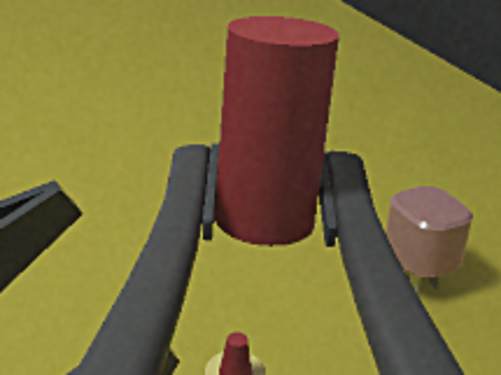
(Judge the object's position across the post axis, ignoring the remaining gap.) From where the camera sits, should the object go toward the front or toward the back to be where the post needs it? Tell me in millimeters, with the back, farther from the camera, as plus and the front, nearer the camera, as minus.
-1 mm

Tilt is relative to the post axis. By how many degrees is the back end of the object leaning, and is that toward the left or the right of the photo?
2°, toward the right.

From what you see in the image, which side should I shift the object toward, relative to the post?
The left

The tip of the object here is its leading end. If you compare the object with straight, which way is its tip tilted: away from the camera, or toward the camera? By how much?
Toward the camera, 5 degrees

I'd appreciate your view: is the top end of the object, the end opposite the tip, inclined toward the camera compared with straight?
No

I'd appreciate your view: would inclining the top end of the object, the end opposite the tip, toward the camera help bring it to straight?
Yes
